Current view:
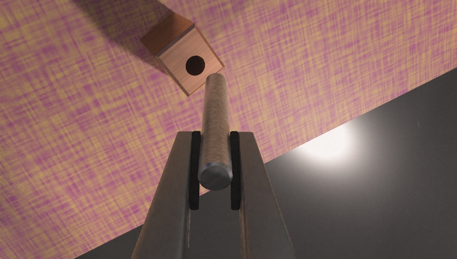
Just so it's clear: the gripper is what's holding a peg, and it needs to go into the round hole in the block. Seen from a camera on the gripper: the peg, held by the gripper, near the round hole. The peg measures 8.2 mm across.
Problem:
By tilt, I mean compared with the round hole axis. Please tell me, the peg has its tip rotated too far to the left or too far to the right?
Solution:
Too far to the right.
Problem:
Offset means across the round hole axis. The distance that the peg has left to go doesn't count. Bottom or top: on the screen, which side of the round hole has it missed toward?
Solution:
bottom
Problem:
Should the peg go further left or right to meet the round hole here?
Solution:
left
